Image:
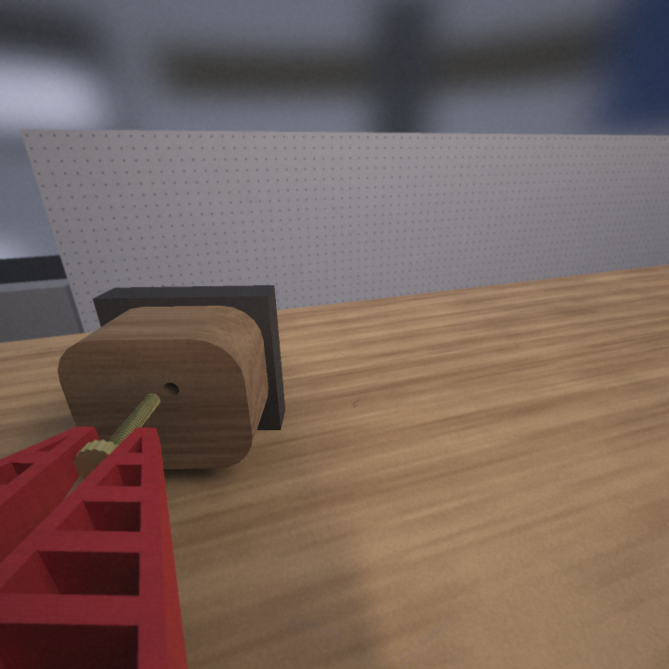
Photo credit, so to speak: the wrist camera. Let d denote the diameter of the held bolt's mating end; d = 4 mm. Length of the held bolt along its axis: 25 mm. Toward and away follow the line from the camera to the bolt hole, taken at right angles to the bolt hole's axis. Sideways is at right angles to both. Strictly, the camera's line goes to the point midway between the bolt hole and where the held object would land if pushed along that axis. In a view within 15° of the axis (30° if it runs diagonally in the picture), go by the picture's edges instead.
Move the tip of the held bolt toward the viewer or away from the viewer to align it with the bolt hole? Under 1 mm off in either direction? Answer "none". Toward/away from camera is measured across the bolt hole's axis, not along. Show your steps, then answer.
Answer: Leading end at (153, 399), bolt hole at (171, 389)
Gap along the axis ≈ 3.2 mm
Pushed straight in, it lands at (158, 393)
Its miss has a component of 10.0 px away from the viewer
Scale that way ≈ 3.0 px/mm
Offset = 10.0 / 3.0 = 3.3 mm
Answer: toward
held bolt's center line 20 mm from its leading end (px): (111, 451)
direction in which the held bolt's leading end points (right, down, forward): [0.00, -0.39, 0.92]
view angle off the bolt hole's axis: 40°
